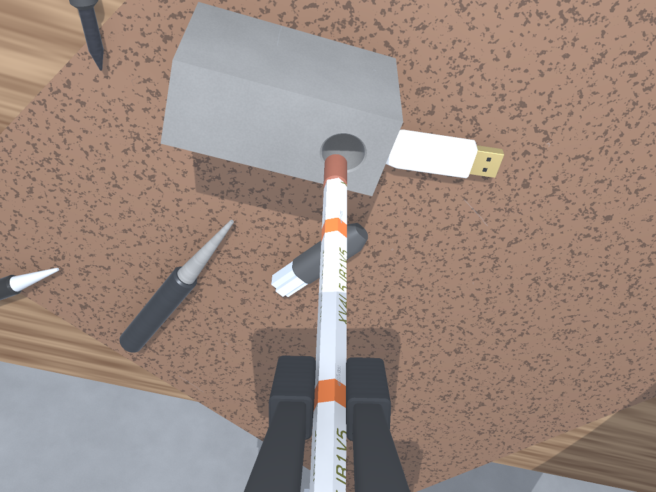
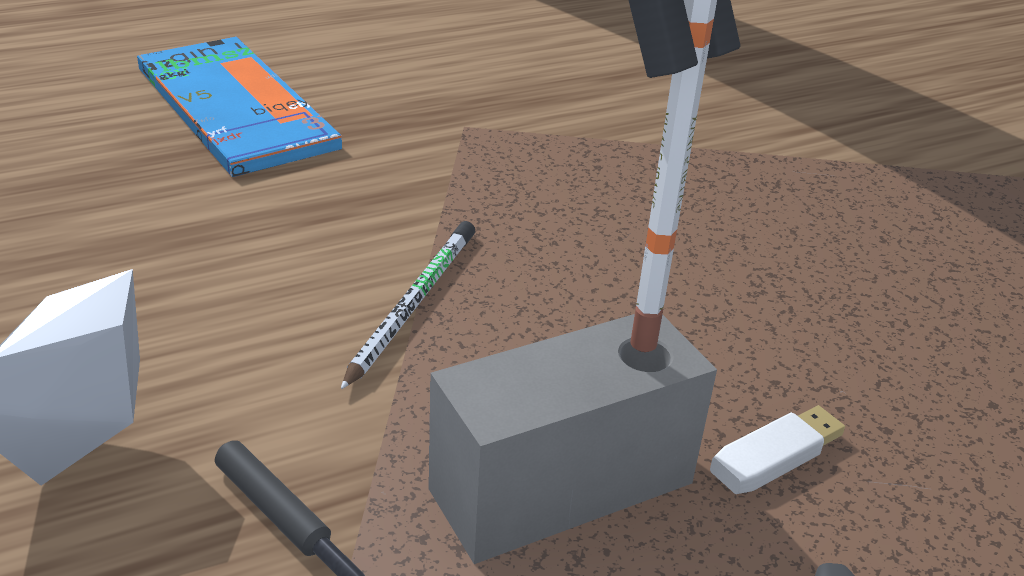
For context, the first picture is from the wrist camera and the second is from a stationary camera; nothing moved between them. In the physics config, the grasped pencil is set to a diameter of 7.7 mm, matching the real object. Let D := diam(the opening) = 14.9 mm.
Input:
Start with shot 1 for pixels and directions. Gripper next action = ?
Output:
It's lined up and straight, so slide it straight in.
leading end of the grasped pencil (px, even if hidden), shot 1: [335, 162]
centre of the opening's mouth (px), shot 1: [343, 153]
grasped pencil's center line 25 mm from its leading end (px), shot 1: [334, 207]
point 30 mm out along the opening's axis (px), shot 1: [342, 207]
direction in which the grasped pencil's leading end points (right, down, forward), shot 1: [0.02, -0.66, 0.75]
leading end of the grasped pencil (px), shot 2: [643, 345]
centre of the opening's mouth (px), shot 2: [645, 354]
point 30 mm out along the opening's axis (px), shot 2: [659, 270]
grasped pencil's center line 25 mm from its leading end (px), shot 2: [654, 275]
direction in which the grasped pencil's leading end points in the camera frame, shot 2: [-0.06, 0.81, 0.59]
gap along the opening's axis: 4.6 mm
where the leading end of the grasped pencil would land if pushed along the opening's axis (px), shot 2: [641, 358]
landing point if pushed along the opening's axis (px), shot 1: [336, 154]

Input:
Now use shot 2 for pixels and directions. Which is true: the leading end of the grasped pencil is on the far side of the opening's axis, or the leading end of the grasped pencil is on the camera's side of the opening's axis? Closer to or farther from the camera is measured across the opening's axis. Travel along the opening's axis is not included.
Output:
camera's side
